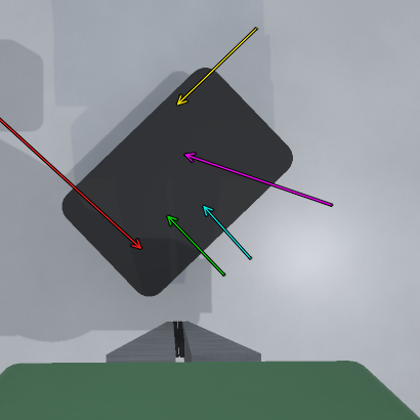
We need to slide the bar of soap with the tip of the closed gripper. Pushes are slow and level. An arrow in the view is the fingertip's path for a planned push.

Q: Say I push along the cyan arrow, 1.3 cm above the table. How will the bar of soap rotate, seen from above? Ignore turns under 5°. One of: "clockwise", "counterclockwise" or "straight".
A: straight
